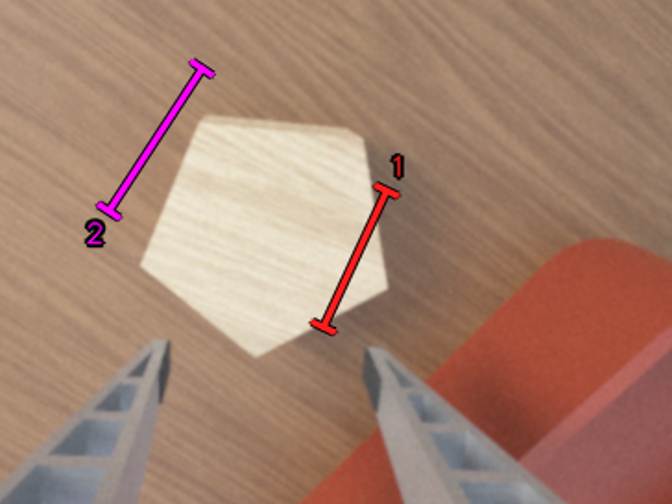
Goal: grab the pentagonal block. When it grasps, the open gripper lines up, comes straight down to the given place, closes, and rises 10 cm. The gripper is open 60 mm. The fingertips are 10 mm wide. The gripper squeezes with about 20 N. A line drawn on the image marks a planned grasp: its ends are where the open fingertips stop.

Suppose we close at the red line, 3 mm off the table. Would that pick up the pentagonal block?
No.
